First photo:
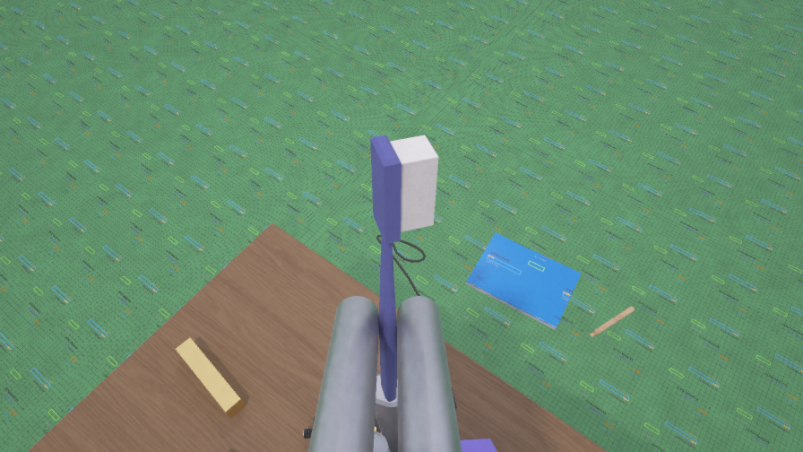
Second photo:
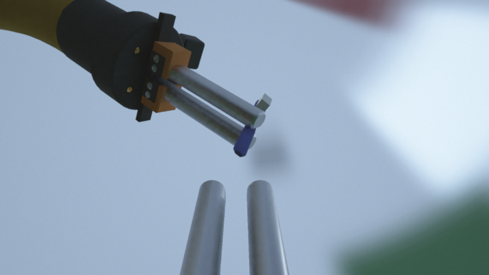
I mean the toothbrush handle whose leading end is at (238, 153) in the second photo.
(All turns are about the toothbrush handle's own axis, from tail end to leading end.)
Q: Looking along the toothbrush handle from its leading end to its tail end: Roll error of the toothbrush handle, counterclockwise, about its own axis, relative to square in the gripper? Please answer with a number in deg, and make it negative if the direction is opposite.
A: -17
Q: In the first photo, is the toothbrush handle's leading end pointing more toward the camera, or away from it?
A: Away
